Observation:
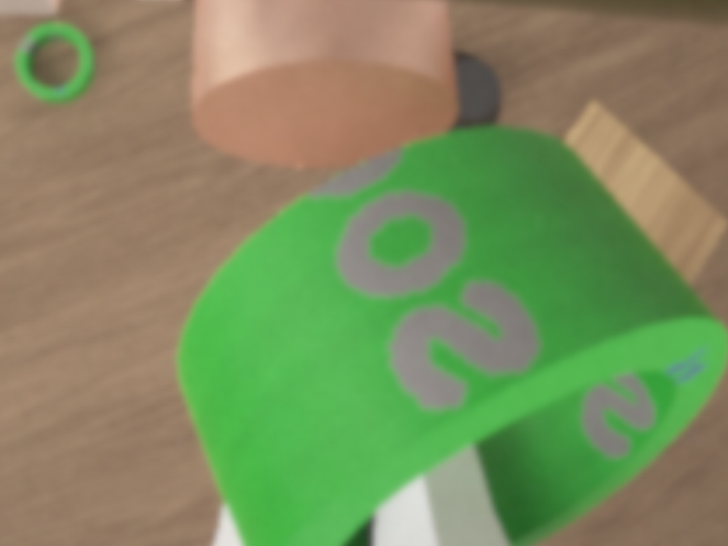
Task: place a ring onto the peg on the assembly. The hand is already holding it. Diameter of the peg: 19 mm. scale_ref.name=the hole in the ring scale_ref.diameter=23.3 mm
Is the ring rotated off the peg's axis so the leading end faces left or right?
Left

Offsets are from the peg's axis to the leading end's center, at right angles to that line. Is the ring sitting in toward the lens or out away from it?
out

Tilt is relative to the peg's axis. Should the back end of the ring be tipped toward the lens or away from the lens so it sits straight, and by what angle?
Away from the lens, 22.6°

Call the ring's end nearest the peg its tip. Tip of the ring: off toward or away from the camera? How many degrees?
Away, 22.6°

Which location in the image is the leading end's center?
(399, 302)

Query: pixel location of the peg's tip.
(325, 120)

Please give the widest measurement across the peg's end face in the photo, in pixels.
265

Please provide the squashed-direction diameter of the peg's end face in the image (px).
107

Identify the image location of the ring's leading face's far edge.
(423, 395)

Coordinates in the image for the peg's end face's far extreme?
(331, 167)

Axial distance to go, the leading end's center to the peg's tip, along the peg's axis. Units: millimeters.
13.0 mm

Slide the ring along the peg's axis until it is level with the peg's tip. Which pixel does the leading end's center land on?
(388, 128)

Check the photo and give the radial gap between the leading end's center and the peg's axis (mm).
5.0
